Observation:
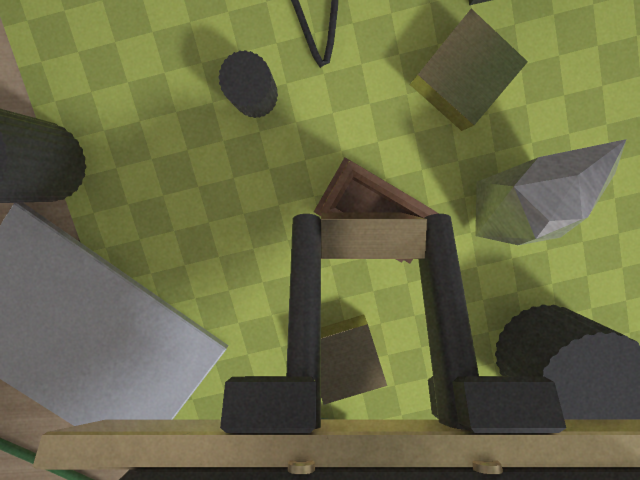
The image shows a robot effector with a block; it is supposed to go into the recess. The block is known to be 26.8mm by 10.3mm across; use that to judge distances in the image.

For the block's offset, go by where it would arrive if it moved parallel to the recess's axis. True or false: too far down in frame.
True
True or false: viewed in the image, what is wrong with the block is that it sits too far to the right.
False
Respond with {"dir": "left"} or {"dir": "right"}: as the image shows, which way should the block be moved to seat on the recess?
{"dir": "right"}
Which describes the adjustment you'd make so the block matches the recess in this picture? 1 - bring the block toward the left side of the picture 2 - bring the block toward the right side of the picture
2
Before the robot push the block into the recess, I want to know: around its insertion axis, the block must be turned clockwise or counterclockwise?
Clockwise
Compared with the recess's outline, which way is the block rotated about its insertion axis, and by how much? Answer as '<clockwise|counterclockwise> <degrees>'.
counterclockwise 30
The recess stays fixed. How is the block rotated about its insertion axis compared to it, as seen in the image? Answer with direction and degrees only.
counterclockwise 30 degrees
